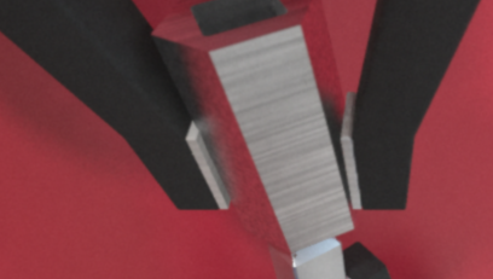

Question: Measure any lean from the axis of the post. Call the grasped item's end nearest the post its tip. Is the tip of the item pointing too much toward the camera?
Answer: No
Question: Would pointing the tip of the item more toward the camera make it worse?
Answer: No
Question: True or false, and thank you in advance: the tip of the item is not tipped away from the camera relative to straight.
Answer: False
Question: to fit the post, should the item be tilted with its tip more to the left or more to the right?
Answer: left
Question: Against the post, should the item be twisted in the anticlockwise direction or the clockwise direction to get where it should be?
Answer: anticlockwise
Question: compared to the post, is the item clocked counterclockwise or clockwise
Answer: clockwise
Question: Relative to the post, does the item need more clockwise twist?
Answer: No.
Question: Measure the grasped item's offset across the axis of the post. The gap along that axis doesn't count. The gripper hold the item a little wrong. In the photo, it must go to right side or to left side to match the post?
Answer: Left side
